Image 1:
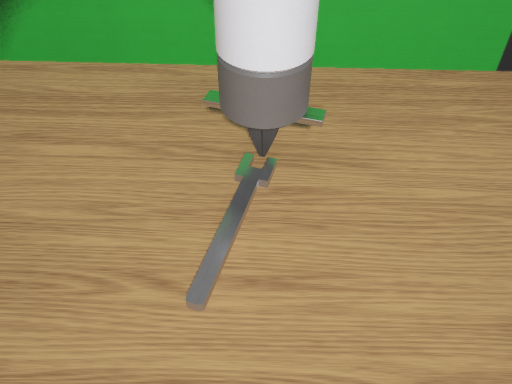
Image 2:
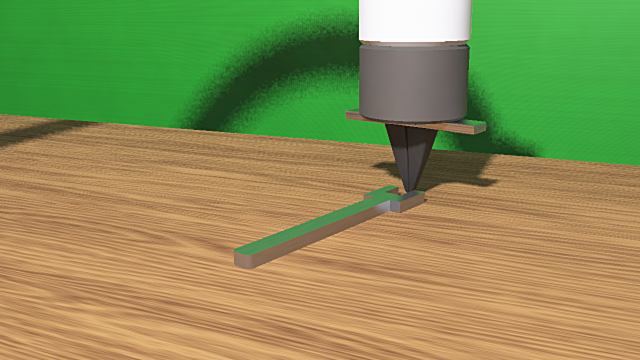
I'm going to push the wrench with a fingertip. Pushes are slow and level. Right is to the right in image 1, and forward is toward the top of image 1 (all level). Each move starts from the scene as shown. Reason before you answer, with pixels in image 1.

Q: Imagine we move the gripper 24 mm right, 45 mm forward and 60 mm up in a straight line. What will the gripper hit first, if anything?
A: Path of the gripper's tip: (262, 155) to (291, 68)
Height above the table: 4 mm to 64 mm
Nothing is in the way.
Answer: Nothing

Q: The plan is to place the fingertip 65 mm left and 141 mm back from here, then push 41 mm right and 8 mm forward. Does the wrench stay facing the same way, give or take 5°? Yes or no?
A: Center of mass: (235, 215)
Path: (167, 288) to (228, 279)
Looking along the push, its line passes 59 mm right of the center of mass.
Pushing on the right turns it counterclockwise.
Answer: No

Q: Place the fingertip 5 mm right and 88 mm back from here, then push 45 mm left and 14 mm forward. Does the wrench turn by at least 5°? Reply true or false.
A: Center of mass: (235, 215)
Path: (270, 230) to (211, 216)
Looking along the push, its line passes 7 mm left of the center of mass.
Pushing on the left turns it clockwise.
Answer: true
